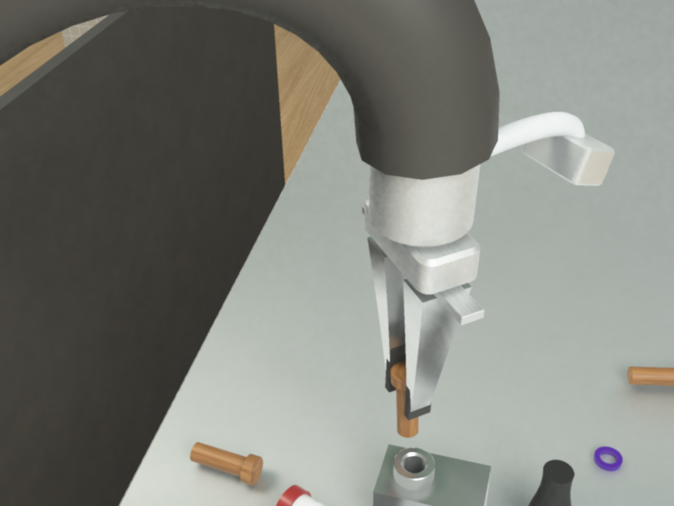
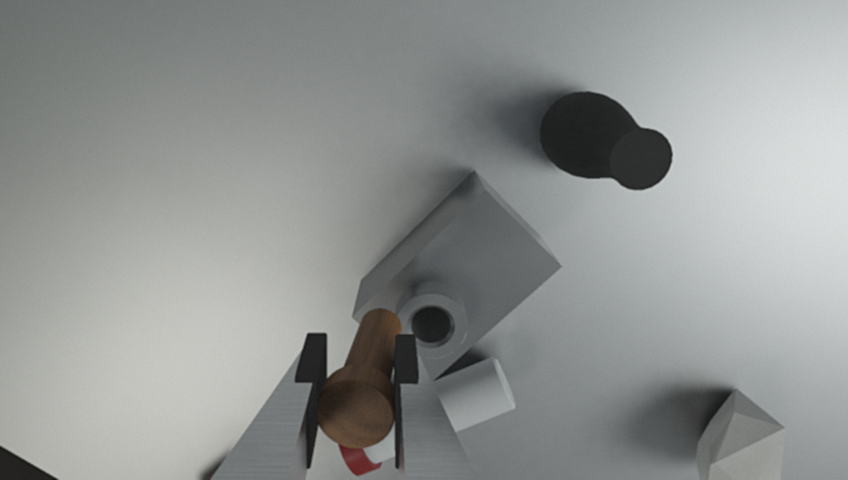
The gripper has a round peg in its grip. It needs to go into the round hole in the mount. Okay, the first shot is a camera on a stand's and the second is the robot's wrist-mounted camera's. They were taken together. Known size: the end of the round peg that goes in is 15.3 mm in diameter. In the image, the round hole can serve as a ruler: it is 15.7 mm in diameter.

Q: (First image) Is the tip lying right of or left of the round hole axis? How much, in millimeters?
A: Left, 5.5 mm

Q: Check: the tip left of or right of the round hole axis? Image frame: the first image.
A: Left

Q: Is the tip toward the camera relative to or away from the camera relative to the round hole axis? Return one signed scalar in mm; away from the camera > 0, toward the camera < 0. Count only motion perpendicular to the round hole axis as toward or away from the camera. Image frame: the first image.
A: 18.6

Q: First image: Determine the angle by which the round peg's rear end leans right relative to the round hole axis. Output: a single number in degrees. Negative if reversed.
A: -2
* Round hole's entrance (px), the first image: (414, 462)
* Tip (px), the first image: (407, 430)
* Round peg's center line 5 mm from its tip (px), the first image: (407, 424)
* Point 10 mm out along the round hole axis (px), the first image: (414, 453)
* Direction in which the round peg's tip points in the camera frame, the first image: [0.06, 0.86, 0.51]
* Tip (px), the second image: (380, 327)
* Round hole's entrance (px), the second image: (430, 326)
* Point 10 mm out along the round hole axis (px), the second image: (431, 339)
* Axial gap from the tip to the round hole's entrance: 12.2 mm
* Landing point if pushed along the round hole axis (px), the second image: (382, 313)
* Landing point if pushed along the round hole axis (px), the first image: (407, 441)

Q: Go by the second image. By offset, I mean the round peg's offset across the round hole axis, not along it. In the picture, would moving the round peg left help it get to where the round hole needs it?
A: No

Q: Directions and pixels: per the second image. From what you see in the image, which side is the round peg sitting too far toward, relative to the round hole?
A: The left
